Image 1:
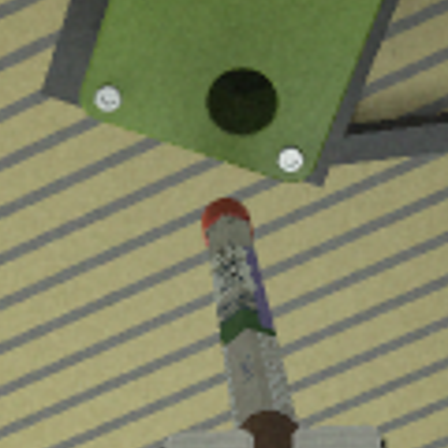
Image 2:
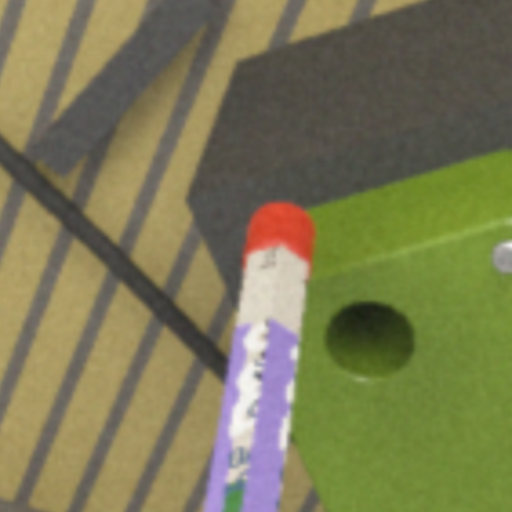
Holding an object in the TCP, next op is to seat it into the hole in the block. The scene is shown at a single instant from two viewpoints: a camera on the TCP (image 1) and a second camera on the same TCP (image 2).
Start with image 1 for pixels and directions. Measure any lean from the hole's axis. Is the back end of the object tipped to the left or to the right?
right

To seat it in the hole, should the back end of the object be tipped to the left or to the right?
left

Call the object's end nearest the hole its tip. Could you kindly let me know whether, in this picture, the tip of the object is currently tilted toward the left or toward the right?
The tip is tilted toward the left.

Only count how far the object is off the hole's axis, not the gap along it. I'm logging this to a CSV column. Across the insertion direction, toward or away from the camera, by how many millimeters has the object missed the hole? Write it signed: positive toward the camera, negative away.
-23.4

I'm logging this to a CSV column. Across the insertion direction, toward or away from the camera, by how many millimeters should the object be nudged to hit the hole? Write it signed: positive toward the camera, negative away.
23.4

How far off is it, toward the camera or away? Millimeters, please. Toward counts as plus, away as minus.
-23.4 mm

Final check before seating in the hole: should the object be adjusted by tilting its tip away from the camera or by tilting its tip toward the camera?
It should be adjusted by tilting its tip 7° toward the camera.

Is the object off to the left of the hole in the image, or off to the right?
It's off to the left.
